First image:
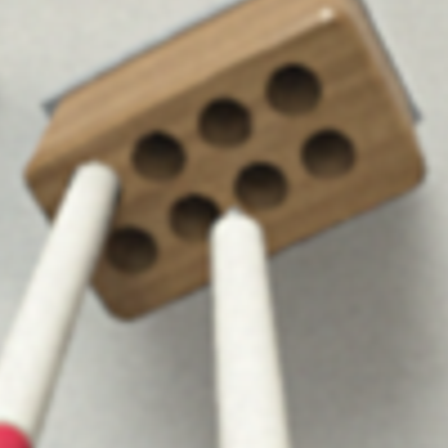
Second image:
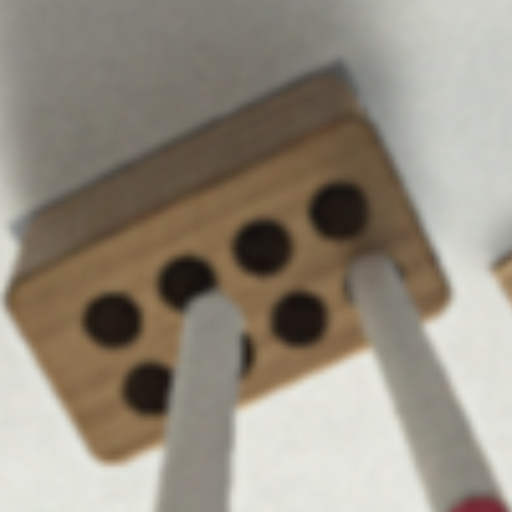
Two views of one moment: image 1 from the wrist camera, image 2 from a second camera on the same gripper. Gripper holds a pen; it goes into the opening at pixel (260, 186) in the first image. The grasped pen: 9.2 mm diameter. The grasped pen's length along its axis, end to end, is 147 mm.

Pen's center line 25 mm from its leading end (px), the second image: (211, 340)
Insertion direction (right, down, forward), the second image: [0.03, -0.46, 0.89]
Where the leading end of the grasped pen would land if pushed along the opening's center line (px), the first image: (235, 193)
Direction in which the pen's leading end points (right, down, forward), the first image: [-0.04, -0.54, 0.84]
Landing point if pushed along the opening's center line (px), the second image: (216, 276)

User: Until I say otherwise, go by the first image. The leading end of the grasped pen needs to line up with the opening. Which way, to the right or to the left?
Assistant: Right

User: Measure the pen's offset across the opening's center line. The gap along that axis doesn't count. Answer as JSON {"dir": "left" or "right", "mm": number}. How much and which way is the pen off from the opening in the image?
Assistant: {"dir": "left", "mm": 5}
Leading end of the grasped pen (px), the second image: (217, 289)
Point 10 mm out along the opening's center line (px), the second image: (188, 301)
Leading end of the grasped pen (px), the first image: (234, 208)
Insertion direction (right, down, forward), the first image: [0.03, -0.56, 0.83]
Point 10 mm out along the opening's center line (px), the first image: (260, 205)

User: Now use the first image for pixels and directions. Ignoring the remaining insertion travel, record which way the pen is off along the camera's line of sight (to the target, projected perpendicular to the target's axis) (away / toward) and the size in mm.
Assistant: Away, 2 mm

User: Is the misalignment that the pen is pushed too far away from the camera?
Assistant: Yes
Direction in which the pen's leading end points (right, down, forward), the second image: [0.09, -0.48, 0.87]
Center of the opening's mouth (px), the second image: (187, 284)
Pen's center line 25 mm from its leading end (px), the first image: (238, 258)

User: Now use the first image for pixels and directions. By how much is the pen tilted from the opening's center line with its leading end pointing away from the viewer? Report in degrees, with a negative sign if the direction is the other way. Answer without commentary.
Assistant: 1

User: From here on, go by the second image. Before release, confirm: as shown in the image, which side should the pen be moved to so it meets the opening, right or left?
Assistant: Left
